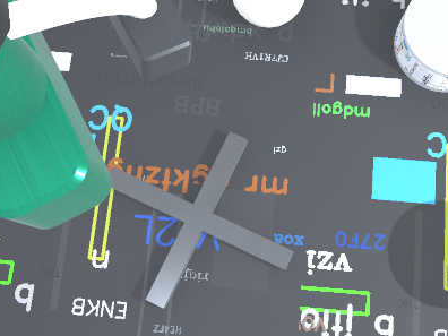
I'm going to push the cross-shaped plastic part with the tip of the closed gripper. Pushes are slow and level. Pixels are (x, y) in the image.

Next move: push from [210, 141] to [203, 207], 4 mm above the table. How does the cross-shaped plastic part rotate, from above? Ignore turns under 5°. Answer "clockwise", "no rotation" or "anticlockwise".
clockwise
